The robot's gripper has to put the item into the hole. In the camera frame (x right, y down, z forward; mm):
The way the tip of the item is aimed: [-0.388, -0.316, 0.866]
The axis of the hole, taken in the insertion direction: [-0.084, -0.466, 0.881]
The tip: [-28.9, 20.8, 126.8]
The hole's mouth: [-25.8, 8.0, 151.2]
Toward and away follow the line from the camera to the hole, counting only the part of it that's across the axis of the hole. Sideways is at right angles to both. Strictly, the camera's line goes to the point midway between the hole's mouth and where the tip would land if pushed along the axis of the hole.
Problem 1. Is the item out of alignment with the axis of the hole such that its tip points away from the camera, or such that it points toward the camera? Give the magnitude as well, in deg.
away, 11°

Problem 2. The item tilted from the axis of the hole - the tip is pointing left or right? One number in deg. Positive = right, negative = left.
-16

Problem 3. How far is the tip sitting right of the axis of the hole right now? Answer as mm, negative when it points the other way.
-5.3
